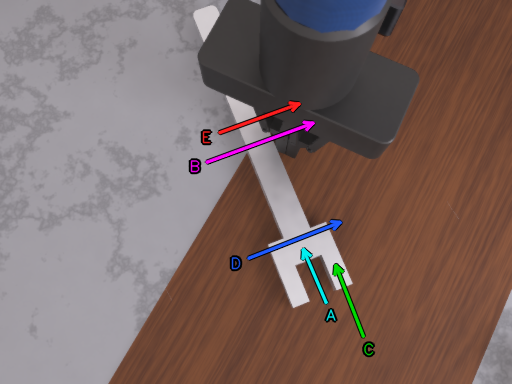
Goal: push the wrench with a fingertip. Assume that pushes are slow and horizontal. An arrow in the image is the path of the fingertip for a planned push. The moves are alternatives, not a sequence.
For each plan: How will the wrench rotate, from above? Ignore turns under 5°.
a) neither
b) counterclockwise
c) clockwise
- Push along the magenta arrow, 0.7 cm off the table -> c
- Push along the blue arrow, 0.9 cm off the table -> b
